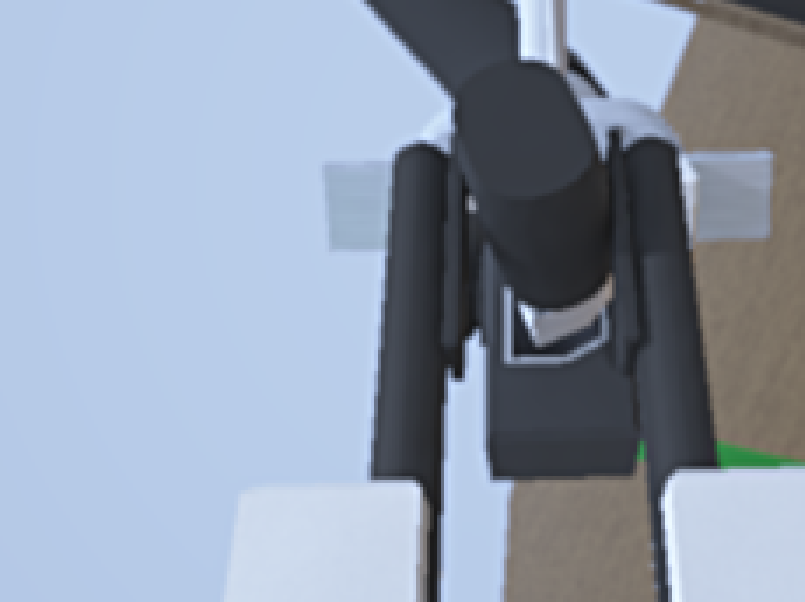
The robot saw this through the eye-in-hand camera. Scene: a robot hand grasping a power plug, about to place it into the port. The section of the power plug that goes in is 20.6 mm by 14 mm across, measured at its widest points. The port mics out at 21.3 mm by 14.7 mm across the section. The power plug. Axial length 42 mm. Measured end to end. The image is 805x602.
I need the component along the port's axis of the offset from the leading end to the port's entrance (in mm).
7.7 mm
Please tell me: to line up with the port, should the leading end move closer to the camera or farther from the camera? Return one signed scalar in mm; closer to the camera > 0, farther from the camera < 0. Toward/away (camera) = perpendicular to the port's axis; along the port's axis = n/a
+0.2
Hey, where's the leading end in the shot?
(555, 273)
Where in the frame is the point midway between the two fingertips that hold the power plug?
(536, 153)
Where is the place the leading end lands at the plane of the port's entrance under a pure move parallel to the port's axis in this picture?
(555, 295)
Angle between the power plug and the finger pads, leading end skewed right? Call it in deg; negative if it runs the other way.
+6
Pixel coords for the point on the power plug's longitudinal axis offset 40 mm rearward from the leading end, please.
(524, 132)
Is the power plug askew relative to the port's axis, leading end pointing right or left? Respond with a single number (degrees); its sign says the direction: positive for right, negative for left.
+5
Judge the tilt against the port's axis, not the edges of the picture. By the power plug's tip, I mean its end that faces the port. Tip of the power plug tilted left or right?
Right
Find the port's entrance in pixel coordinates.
(555, 296)
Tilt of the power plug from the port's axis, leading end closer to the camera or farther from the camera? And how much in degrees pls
farther, 3°
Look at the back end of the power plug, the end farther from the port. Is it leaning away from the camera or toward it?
Toward it
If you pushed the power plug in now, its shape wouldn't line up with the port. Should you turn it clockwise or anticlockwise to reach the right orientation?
Turn it clockwise.
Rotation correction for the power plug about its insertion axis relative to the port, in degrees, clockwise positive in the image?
+20
